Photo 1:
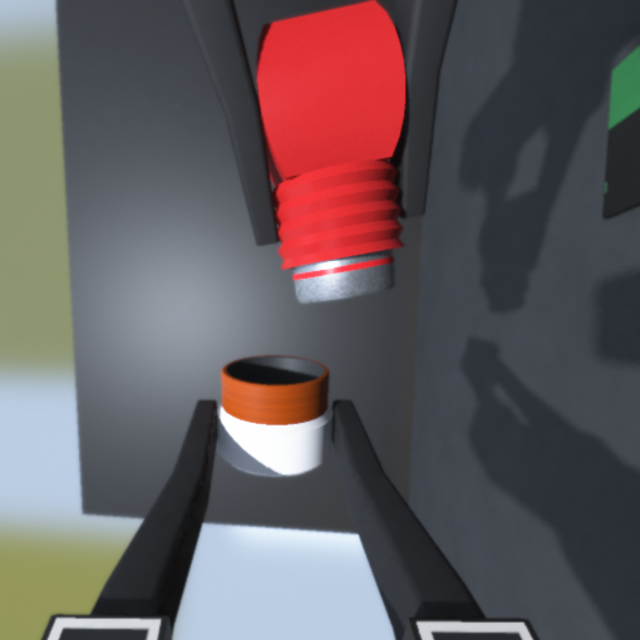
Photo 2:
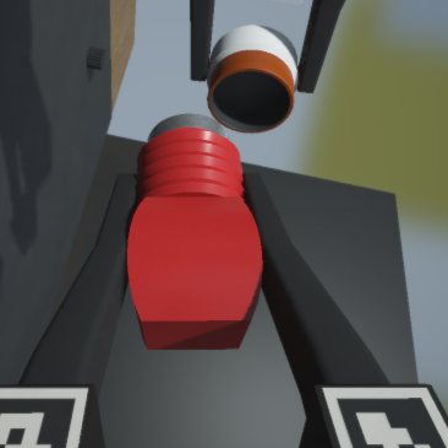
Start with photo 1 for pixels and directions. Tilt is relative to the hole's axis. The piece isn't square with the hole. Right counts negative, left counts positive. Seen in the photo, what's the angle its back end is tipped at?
10.7°
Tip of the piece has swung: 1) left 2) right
2
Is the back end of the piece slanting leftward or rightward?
It slants leftward.
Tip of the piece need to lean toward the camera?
No
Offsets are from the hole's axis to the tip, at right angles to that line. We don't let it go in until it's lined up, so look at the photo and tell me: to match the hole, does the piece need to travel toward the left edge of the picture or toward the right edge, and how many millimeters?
Toward the left edge, 18 mm
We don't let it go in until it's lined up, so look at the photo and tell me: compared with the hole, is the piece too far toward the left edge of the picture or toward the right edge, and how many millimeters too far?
Toward the right edge, 18 mm
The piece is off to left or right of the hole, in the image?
Right
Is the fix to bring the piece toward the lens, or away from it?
Toward the lens, 3 mm.
